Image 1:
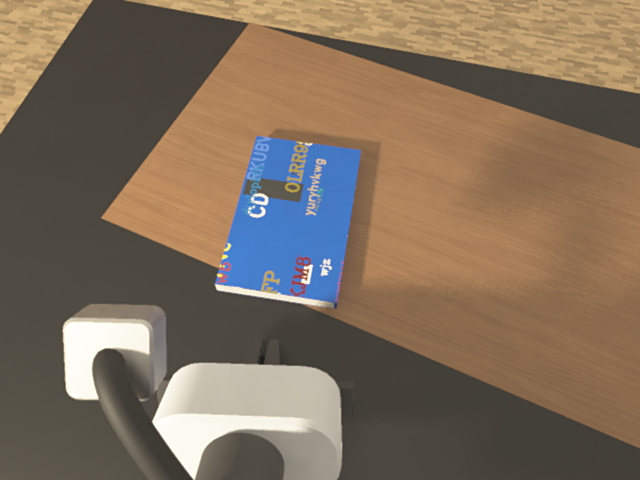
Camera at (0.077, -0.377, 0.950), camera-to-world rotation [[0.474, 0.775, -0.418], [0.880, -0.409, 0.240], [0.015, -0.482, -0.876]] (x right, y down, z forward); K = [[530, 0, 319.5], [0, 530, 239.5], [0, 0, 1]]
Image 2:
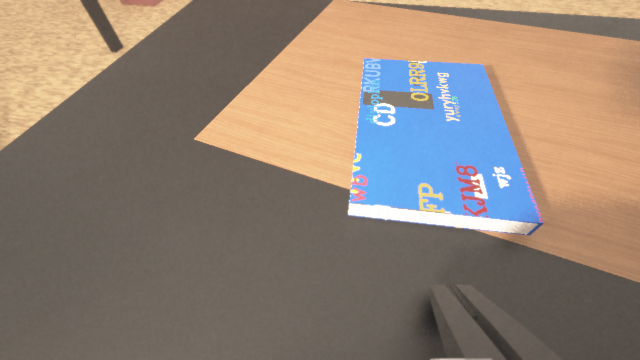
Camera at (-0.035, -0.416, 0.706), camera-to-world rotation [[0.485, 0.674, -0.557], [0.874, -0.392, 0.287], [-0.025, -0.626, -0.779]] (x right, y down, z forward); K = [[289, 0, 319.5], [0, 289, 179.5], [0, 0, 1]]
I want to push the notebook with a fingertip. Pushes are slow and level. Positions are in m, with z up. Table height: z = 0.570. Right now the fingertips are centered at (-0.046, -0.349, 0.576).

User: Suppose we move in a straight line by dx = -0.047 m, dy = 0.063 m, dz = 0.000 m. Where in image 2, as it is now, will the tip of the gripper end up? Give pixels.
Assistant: (469, 164)

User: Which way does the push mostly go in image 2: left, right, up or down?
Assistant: up

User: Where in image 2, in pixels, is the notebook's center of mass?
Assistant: (427, 126)

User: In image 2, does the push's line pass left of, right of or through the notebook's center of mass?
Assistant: Right of it

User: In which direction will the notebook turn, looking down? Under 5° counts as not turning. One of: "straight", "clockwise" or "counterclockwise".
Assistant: counterclockwise
